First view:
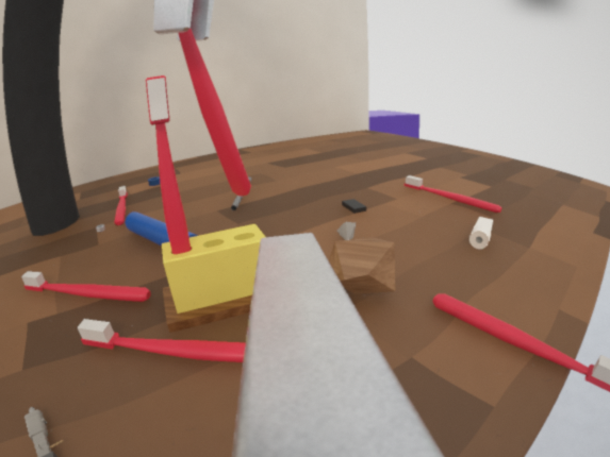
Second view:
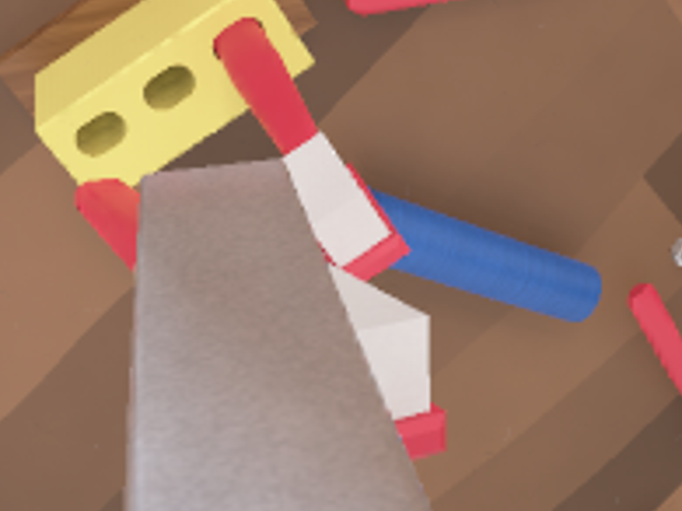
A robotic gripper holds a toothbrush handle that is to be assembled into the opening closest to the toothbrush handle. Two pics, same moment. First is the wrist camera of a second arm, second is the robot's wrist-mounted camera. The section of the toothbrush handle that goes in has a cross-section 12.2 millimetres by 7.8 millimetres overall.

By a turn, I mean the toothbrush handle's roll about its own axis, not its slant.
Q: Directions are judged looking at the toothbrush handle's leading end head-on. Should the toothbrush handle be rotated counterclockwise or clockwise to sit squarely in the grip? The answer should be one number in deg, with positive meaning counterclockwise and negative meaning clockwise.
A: -7
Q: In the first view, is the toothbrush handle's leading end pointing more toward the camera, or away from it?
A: away
